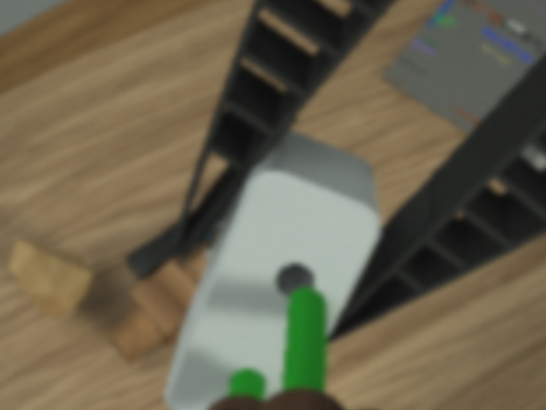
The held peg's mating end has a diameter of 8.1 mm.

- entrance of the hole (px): [295, 281]
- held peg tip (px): [307, 304]
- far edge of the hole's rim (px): [294, 298]
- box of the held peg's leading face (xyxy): [288, 287, 326, 320]
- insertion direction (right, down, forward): [-0.01, -0.58, 0.81]
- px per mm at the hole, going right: 4.9
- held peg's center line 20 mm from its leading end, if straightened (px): [305, 357]
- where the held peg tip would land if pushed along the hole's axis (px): [307, 304]
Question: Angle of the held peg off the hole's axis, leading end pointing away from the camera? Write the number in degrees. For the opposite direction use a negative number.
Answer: 0
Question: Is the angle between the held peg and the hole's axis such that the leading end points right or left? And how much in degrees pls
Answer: 0°
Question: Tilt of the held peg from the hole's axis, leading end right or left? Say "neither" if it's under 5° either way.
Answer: neither
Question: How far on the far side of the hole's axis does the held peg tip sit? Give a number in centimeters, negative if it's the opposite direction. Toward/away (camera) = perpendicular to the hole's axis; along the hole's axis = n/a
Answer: 0.52
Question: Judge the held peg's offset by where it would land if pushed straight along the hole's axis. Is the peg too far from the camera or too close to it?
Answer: Too far from the camera, by 5.2 mm.
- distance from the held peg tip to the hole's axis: 0.59 cm
